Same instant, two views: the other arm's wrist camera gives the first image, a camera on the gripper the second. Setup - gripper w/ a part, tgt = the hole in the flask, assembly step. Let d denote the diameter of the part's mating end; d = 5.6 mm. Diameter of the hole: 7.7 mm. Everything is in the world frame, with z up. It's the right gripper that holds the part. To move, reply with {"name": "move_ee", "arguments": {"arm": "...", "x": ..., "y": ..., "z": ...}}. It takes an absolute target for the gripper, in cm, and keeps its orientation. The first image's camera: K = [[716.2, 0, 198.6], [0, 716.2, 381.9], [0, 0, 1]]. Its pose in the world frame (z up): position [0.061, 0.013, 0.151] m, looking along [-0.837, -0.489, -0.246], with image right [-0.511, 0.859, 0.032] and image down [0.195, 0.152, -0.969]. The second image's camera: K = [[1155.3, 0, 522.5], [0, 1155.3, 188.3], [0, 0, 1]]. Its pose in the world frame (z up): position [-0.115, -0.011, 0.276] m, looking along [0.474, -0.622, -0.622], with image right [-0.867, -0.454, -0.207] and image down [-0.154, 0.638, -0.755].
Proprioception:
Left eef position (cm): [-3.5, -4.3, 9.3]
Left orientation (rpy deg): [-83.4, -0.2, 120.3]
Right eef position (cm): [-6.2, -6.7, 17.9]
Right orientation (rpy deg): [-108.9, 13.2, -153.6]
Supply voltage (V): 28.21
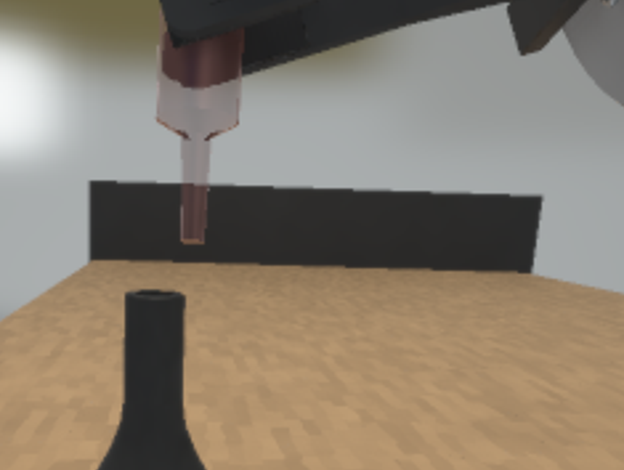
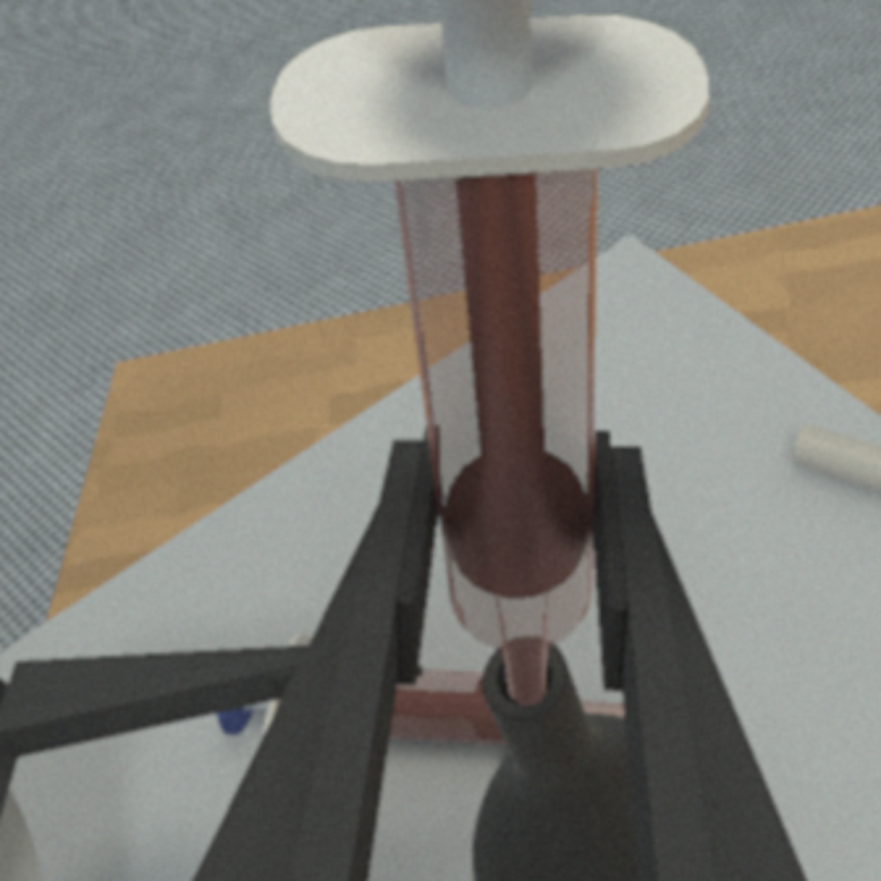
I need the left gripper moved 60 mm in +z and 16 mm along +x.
{"name": "move_ee", "arguments": {"arm": "left", "x": -1.9, "y": -4.3, "z": 15.3}}
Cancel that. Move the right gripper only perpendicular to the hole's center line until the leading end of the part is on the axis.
{"name": "move_ee", "arguments": {"arm": "right", "x": -5.7, "y": -7.2, "z": 17.9}}
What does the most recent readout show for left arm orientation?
[-83.4, -0.2, 120.3]
